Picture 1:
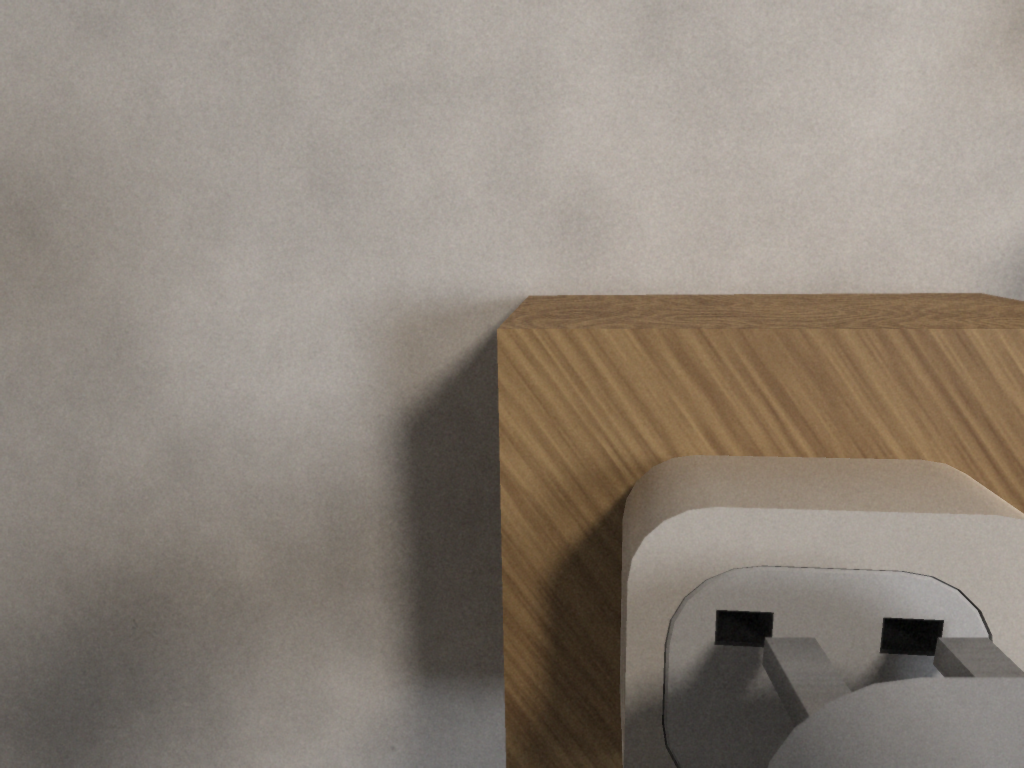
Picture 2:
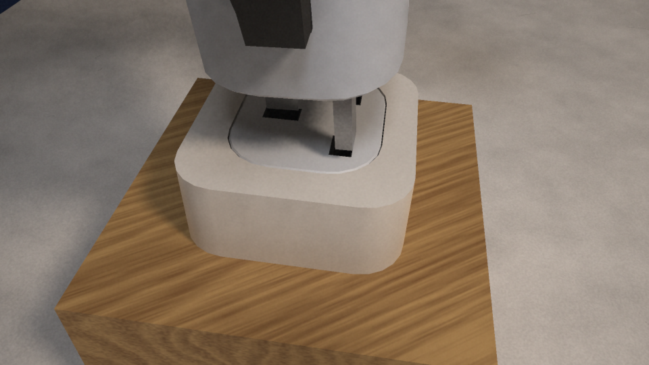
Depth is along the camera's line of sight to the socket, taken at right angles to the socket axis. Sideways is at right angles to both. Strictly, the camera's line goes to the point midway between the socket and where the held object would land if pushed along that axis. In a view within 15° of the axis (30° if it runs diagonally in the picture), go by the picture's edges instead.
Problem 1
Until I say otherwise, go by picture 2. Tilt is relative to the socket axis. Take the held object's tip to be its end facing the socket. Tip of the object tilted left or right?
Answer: Right

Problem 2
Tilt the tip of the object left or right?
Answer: Left

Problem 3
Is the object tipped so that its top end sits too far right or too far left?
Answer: left

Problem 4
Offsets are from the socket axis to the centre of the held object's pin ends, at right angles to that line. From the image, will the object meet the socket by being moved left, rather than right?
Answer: Yes

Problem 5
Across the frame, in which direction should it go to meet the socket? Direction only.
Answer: left

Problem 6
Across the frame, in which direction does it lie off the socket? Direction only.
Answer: right

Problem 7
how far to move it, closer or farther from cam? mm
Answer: farther, 3.8 mm

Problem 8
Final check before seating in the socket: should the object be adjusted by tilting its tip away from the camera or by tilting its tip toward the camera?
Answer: It should be adjusted by tilting its tip 6° toward the camera.

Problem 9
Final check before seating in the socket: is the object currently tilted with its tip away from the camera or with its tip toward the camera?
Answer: It is tilted with its tip 6° away from the camera.
